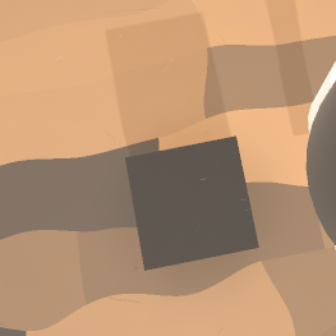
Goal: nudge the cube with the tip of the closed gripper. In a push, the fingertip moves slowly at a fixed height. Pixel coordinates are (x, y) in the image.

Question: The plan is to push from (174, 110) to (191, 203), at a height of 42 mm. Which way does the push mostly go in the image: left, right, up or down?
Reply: down

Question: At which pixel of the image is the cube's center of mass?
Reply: (195, 206)

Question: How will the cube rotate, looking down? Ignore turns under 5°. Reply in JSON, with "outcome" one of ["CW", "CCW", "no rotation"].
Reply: {"outcome": "no rotation"}
